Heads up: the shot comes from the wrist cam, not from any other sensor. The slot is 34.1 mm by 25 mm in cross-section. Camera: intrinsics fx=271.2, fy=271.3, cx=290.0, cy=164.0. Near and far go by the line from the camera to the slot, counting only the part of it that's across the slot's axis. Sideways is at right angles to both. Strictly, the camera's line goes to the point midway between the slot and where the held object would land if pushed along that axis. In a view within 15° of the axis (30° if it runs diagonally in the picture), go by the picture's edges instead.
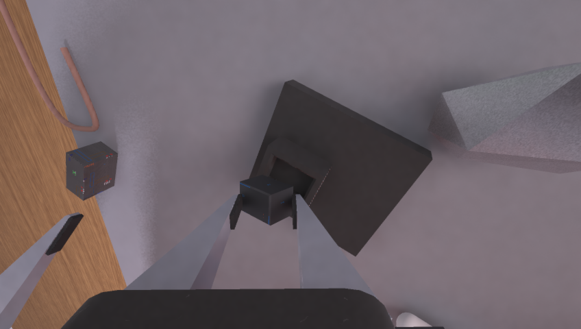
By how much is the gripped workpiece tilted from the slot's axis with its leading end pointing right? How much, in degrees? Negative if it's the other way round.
20.4
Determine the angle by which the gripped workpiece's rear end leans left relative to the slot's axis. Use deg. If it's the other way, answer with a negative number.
20.4
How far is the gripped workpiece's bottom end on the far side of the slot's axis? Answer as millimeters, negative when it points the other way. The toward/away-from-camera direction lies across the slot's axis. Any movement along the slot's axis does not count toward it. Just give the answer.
4.9
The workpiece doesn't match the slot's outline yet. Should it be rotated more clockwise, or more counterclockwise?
It should be rotated more clockwise.
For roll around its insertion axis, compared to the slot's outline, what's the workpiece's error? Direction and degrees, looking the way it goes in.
Counterclockwise 24.1°
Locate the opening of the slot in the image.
(286, 180)
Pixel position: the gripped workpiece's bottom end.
(277, 193)
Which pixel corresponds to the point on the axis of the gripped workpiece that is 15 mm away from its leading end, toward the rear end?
(262, 199)
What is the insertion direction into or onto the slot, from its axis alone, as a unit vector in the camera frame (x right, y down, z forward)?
[0.37, -0.38, 0.85]
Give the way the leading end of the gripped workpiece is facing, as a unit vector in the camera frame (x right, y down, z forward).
[0.66, -0.19, 0.73]
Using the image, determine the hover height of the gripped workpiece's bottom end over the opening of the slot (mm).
12.9
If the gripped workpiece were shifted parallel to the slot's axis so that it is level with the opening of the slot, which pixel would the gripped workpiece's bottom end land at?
(284, 185)
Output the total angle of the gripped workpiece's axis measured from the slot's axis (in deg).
21.2
